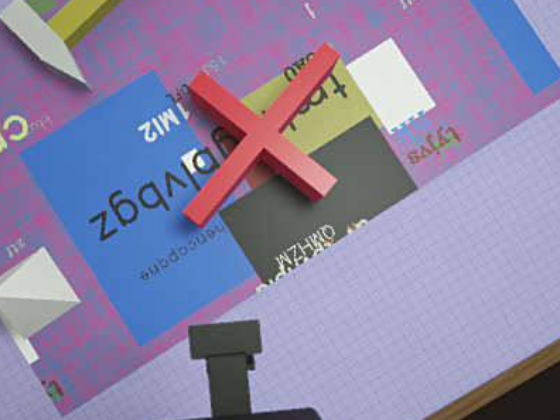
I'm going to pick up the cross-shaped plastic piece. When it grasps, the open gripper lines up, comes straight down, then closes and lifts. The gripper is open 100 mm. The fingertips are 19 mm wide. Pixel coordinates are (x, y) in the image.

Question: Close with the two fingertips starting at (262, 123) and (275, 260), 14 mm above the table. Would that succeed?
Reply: No
